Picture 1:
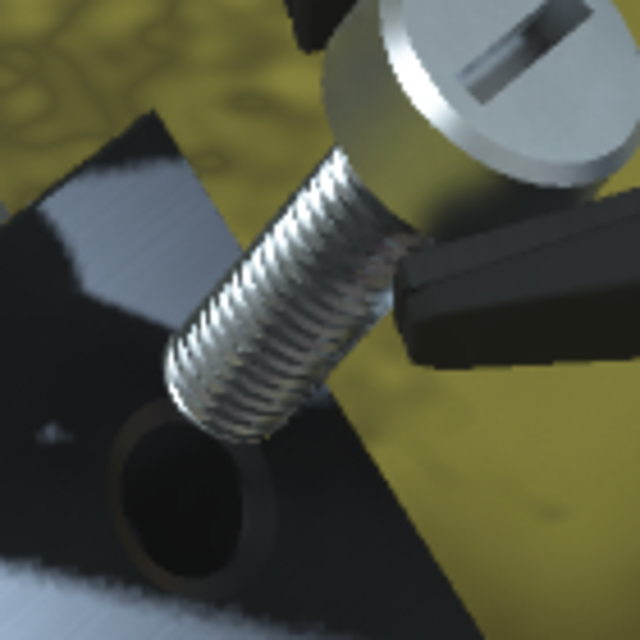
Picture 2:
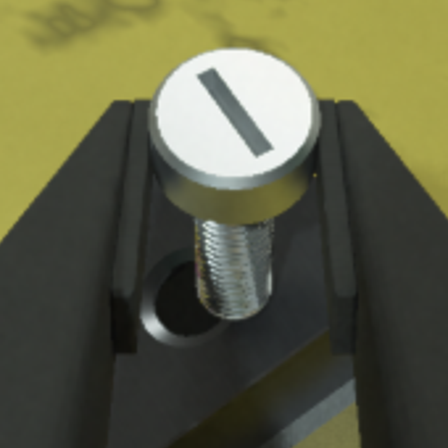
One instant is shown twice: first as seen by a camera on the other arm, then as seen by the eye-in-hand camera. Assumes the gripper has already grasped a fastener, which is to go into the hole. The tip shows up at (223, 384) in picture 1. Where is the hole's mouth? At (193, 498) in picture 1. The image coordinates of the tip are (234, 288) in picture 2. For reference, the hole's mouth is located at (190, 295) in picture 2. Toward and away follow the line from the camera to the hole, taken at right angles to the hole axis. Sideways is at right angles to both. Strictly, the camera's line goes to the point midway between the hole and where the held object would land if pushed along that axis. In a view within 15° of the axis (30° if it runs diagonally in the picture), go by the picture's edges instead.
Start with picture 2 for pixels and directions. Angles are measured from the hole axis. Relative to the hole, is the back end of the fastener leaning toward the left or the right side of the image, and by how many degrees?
Toward the right side, 17 degrees
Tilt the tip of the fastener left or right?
Right
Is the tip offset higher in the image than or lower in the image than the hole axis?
lower
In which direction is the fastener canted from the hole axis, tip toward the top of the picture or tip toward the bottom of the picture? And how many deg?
6° down
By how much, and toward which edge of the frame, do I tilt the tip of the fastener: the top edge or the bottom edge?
6° toward the top edge
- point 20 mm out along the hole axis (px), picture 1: (371, 433)
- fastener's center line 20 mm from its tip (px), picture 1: (362, 227)
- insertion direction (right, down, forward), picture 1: [-0.54, 0.12, 0.84]
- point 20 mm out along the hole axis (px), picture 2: (139, 235)
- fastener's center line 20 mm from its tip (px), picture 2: (234, 208)
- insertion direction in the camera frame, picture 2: [0.27, 0.45, 0.85]
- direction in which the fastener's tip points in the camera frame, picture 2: [-0.02, 0.55, 0.84]
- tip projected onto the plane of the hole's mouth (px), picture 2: (241, 297)
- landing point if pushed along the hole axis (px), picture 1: (194, 396)
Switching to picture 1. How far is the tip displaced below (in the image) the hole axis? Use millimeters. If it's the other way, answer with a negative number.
-6.6
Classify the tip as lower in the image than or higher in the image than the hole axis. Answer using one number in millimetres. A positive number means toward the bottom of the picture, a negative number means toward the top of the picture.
-6.6
